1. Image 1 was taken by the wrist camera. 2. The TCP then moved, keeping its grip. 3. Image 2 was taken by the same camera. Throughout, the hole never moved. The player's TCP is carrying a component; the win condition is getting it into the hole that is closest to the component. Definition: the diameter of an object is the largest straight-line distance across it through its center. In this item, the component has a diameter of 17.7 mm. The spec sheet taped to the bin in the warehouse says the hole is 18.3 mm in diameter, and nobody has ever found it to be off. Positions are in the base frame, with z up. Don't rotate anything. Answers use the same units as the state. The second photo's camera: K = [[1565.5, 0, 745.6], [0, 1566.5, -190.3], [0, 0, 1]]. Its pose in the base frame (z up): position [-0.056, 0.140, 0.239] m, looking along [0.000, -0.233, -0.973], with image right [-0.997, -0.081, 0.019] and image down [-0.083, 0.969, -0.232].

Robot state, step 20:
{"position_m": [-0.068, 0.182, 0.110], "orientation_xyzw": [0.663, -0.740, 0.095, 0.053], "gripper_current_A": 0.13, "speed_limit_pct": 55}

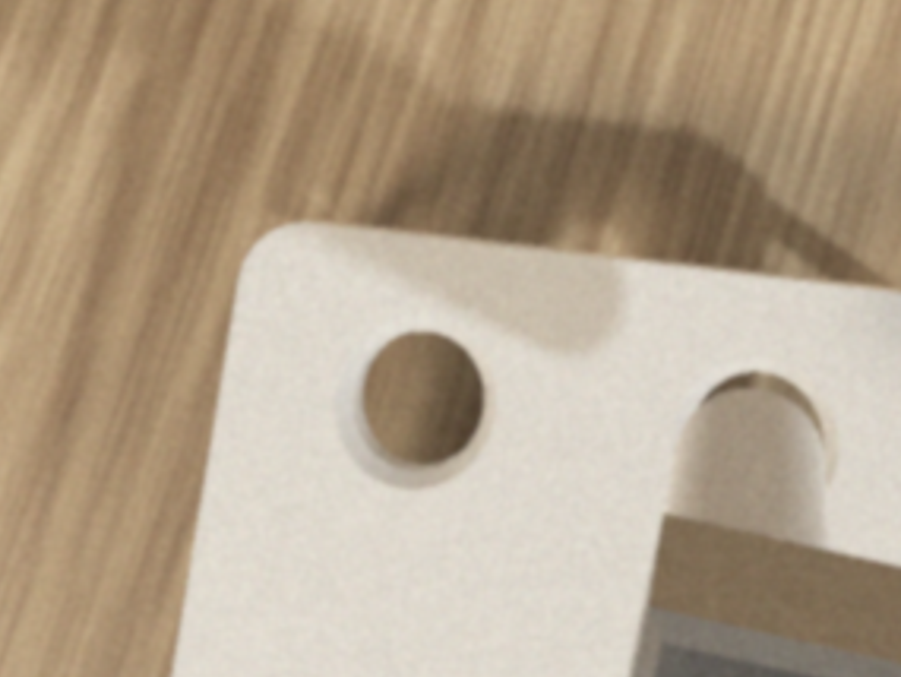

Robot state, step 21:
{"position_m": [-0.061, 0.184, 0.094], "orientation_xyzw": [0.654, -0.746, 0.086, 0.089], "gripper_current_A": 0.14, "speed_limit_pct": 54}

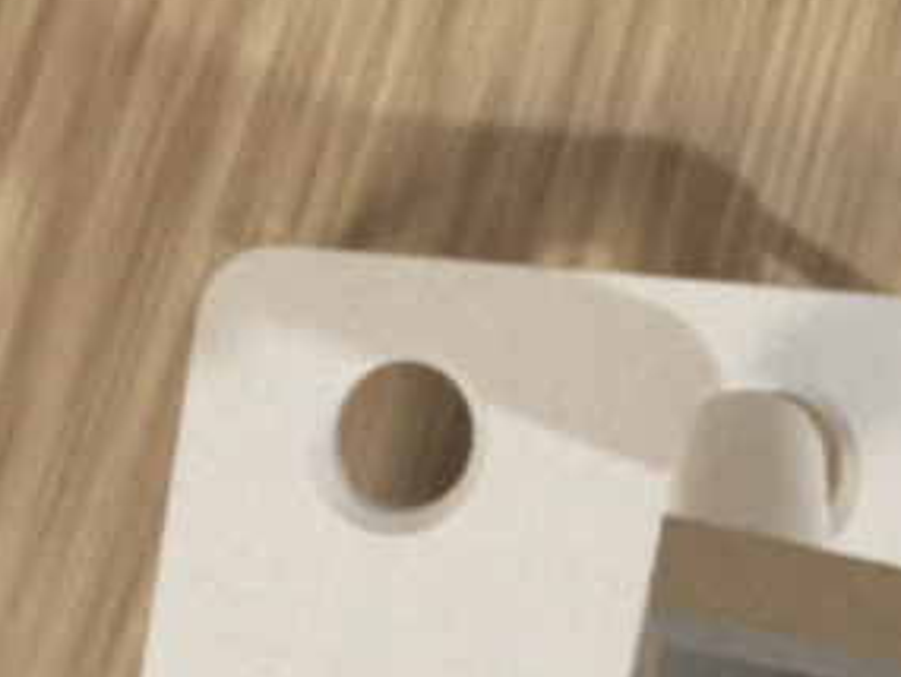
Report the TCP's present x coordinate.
-0.061 m
